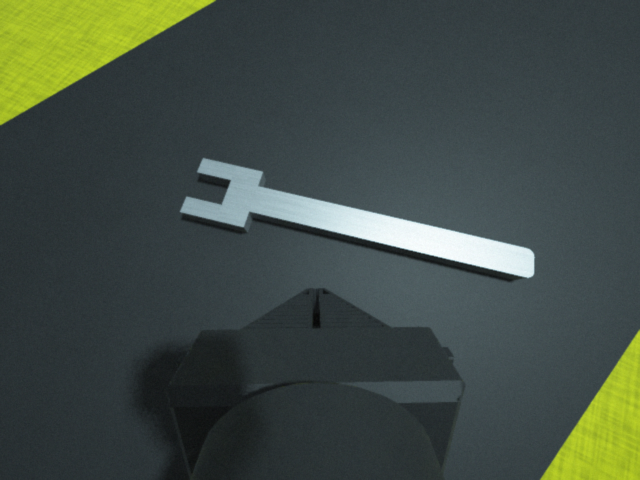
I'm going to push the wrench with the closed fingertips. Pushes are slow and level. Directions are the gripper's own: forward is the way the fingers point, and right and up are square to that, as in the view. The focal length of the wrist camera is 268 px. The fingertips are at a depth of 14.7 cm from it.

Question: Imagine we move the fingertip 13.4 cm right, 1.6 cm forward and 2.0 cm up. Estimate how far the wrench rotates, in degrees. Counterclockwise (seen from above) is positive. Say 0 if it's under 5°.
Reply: 8

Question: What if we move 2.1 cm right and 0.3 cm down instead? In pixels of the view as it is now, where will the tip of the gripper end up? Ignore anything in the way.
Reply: (353, 298)
